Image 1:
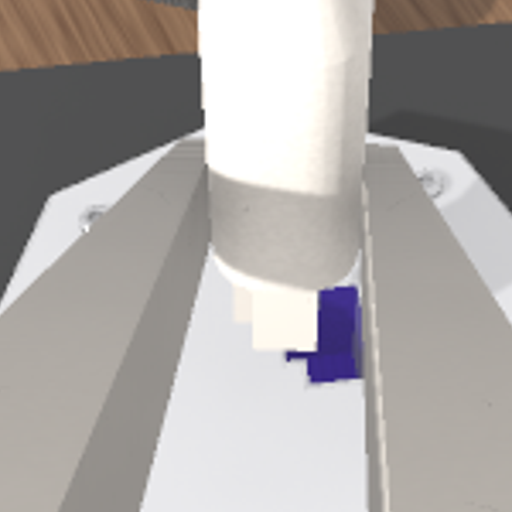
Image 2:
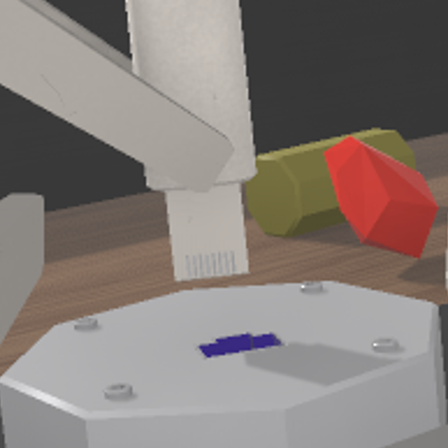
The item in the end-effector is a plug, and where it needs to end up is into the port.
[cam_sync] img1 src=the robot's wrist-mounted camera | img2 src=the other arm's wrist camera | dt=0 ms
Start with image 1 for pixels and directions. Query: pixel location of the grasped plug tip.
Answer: (287, 304)

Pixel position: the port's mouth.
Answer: (333, 333)

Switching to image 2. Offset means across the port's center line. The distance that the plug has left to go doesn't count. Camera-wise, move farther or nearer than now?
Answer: Nearer

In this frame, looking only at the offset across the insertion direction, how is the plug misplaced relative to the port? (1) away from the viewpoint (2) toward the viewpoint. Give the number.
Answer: 1

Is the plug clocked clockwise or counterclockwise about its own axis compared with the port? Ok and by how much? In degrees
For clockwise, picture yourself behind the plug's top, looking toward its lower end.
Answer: clockwise, 10°

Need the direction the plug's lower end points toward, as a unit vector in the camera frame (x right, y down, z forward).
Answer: [0.10, 0.99, 0.14]

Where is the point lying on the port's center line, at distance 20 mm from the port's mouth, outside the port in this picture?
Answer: (227, 220)

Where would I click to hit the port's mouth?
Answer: (240, 345)

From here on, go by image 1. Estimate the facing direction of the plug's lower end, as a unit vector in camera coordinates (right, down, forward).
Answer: [-0.03, 0.66, 0.75]

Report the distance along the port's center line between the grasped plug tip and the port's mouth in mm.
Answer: 10.7 mm

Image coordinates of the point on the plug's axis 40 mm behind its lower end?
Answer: (287, 56)

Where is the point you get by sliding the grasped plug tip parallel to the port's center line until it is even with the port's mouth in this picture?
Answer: (287, 356)

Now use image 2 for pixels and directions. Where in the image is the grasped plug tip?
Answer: (211, 273)

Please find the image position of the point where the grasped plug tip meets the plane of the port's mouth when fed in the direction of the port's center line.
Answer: (218, 338)

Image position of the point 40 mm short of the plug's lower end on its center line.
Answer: (184, 22)

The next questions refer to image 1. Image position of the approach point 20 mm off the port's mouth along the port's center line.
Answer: (338, 231)

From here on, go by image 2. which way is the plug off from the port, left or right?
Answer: left

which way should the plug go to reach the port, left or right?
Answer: right

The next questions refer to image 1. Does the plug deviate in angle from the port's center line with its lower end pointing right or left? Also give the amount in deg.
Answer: 0°

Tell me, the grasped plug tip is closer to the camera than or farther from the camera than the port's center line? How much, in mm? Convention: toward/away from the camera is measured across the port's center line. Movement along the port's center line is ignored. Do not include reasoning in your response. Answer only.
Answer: closer, 3.1 mm

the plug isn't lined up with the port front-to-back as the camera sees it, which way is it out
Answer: forward, toward the camera
